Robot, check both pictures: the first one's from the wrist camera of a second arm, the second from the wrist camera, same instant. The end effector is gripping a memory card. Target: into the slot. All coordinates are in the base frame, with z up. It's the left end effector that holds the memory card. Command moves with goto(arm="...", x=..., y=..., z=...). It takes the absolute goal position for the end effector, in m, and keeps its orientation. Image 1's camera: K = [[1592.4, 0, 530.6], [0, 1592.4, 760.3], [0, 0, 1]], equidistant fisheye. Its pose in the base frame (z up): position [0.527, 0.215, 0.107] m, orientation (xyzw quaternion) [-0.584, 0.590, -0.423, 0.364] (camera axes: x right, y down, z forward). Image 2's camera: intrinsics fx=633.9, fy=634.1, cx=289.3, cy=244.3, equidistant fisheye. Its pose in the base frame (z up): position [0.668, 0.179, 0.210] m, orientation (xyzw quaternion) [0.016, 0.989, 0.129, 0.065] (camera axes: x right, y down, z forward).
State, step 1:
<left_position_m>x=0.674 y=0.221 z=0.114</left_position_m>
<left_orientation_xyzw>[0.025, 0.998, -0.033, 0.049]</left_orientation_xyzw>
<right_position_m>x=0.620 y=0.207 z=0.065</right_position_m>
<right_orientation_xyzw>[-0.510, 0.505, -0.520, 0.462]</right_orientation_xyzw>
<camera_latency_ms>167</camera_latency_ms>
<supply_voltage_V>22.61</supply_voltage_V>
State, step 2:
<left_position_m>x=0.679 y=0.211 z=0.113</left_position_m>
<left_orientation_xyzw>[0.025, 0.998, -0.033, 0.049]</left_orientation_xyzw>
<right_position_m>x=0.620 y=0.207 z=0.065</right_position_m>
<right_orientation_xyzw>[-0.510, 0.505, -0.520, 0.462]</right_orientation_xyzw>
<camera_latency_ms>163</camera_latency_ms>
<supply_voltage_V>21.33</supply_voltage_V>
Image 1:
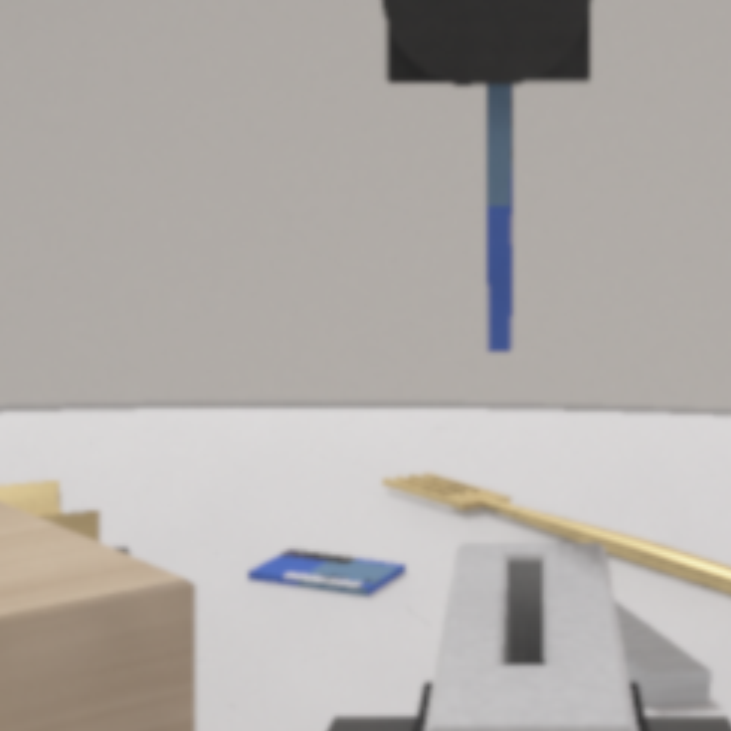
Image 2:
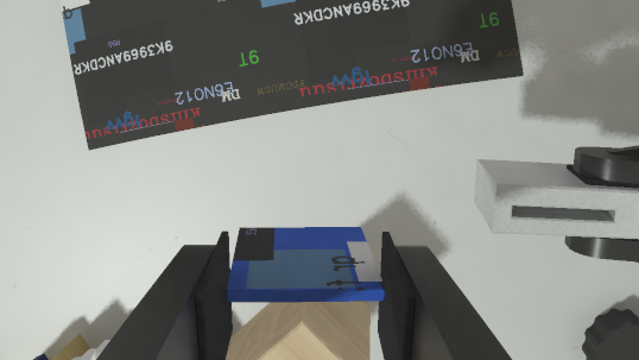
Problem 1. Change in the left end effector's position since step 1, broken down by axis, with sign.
x=0.005 y=-0.010 z=-0.001
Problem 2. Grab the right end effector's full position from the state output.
x=0.620 y=0.207 z=0.065
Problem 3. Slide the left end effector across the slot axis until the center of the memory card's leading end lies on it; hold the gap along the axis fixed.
goto(arm="left", x=0.622, y=0.212, z=0.113)
